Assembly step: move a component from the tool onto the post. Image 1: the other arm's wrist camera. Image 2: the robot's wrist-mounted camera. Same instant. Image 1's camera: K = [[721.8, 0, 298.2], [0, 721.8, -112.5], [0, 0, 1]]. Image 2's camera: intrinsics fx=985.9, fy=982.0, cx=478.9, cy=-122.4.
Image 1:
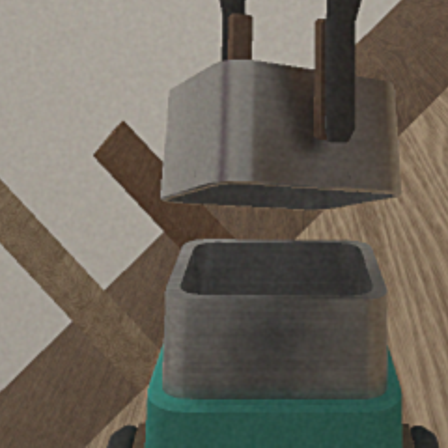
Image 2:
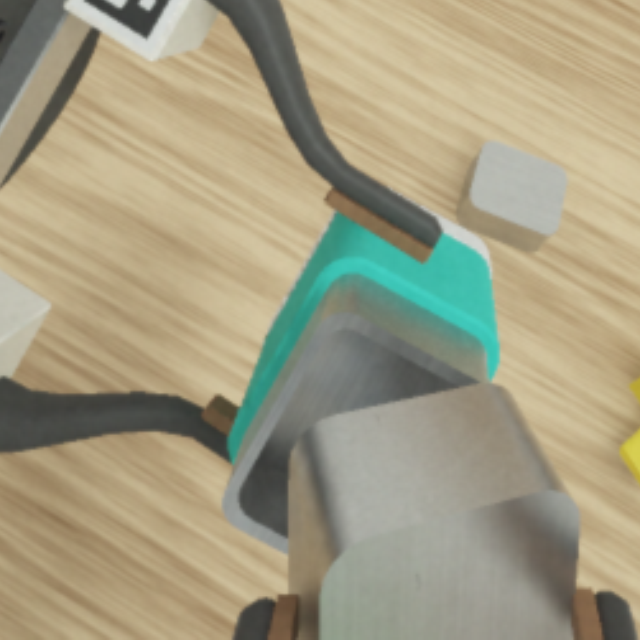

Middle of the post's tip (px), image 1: (277, 266)
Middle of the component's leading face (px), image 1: (280, 198)
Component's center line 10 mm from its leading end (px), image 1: (280, 136)
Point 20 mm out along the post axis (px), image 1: (279, 132)
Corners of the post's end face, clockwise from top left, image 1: (185, 239), (369, 240), (391, 300), (161, 298)
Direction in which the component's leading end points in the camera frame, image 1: [0.01, 0.87, -0.49]
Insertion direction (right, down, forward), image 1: [-0.01, 0.99, -0.16]
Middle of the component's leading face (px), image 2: (404, 524)
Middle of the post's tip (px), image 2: (357, 453)
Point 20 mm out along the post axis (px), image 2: (341, 561)
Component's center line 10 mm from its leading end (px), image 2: (429, 592)
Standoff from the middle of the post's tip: 8.1 mm
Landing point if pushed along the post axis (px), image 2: (406, 483)
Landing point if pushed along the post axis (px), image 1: (279, 249)
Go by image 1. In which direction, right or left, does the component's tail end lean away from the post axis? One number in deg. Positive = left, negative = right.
+1
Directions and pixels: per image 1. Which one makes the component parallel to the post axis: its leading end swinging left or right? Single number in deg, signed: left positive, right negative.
+1
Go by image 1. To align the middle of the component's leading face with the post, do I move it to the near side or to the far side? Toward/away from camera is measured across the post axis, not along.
Near side
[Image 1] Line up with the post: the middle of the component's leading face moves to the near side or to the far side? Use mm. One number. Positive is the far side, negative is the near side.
-7.6
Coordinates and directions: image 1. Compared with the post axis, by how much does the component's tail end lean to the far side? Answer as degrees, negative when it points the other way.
+21
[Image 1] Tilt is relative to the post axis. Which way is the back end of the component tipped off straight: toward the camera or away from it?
The back end is tipped away from the camera.
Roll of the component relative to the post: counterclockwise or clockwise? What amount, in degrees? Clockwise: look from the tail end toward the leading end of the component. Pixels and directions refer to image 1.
29 degrees counterclockwise
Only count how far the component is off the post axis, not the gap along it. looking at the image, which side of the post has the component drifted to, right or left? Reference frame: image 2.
right
